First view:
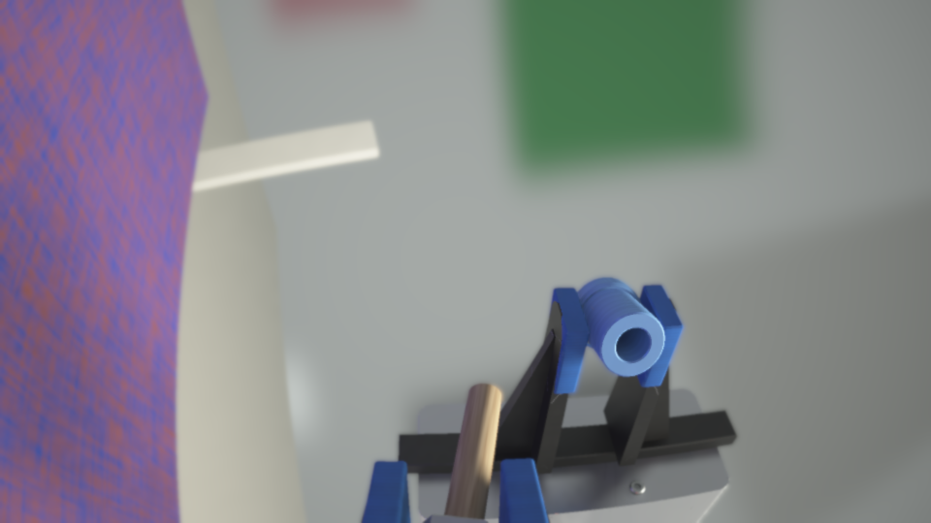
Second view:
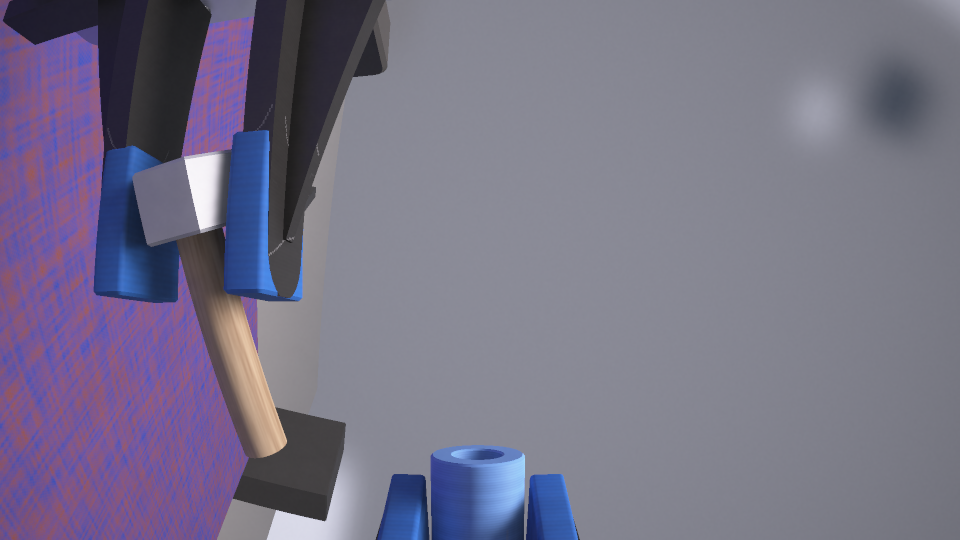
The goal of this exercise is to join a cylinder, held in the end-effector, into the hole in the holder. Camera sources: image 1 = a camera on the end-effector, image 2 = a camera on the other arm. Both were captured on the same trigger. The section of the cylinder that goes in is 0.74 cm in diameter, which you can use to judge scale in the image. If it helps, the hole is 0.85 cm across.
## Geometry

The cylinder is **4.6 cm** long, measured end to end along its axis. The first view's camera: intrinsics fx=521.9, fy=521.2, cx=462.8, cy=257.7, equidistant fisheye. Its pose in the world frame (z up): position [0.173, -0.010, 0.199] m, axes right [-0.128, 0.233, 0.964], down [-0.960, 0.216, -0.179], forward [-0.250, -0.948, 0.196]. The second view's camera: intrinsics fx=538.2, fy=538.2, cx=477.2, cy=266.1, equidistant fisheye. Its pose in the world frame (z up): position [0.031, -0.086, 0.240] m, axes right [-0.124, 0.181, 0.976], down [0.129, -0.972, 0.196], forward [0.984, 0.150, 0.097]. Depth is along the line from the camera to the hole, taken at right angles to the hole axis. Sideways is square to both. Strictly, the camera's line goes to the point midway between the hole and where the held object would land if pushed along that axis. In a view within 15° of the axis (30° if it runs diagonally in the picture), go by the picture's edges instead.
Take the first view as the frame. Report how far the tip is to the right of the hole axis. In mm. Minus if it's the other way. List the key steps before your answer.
Tip at (484, 394), hole at (633, 345)
Gap along the axis ≈ 1.7 mm
Pushed straight in, it lands at (484, 390)
Its miss has a component of 154.7 px to the left
Scale that way ≈ 4.49 px/mm
Offset = 154.7 / 4.49 = 34.5 mm
=> -34.5
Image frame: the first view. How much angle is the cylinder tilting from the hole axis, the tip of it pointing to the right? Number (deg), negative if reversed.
19
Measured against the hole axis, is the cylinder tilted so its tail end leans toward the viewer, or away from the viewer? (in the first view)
away
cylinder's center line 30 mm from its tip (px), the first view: (465, 512)
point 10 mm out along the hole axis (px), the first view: (649, 364)
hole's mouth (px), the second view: (477, 453)
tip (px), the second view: (265, 446)
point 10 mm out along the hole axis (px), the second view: (477, 396)
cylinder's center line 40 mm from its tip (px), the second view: (191, 200)
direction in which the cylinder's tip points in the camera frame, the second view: [0.20, 0.96, 0.19]
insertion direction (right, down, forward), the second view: [0.00, 0.99, -0.13]
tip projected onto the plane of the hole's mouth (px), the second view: (266, 456)
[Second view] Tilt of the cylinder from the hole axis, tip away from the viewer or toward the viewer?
away
